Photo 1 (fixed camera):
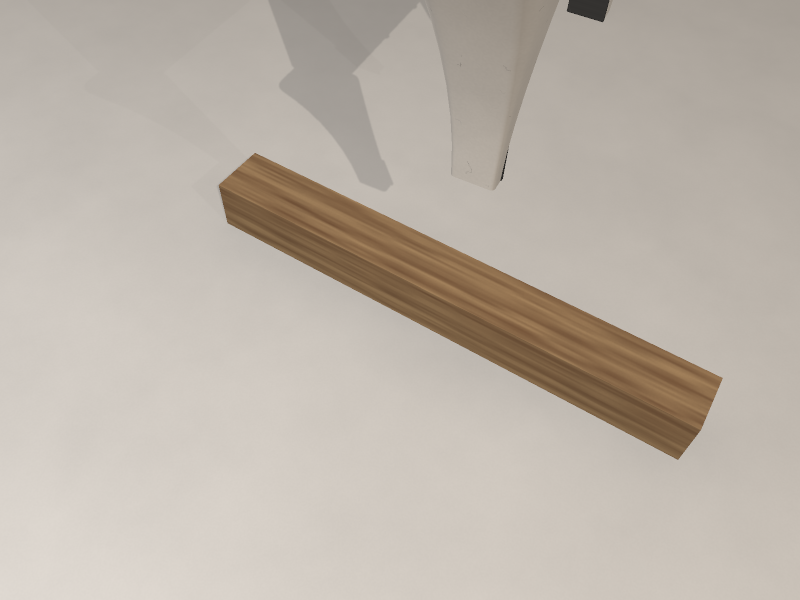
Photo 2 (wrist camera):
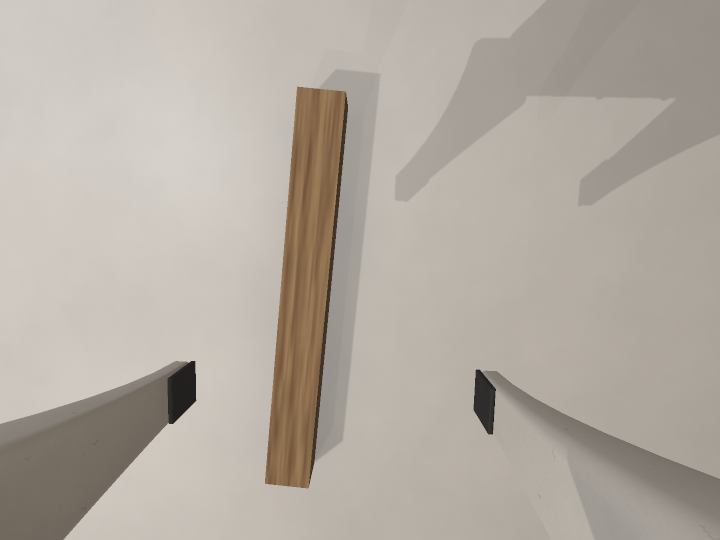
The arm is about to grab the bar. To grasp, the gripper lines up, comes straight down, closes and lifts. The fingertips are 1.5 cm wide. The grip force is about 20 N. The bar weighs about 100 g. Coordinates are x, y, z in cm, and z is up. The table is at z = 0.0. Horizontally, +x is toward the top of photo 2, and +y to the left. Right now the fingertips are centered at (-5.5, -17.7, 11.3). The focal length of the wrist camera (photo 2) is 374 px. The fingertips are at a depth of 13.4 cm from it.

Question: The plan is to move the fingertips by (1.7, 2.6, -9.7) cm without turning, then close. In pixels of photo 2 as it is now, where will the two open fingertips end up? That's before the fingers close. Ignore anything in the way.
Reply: (225, 290) and (387, 295)

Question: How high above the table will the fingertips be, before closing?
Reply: 1.6 cm

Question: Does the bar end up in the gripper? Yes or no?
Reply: Yes

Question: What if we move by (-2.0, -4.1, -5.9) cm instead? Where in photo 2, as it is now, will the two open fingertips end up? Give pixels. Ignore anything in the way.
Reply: (327, 374) and (520, 380)

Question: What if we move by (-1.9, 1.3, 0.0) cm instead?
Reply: (163, 430) and (437, 439)

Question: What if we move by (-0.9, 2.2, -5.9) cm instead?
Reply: (206, 351) and (398, 357)
